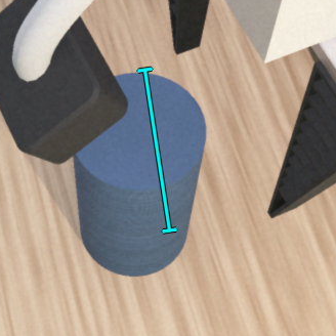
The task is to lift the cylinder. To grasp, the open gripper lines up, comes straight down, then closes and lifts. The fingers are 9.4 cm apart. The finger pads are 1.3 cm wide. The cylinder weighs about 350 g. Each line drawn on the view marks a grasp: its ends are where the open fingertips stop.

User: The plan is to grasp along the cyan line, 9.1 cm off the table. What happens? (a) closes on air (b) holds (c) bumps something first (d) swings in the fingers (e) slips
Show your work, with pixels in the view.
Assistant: Open fingertips: (144, 69) and (169, 230)
Way in: clear.
The fingers overlap it by 2.5 cm from their tips.
Width at the pads: 6.5 cm
Once gripped, the pads press on it about 10° from head-on.
Weight: about 350 g
Center of mass: (135, 182), 1.0 cm horizontally from the middle of where it's gripped
The pads can hold that.
Answer: b
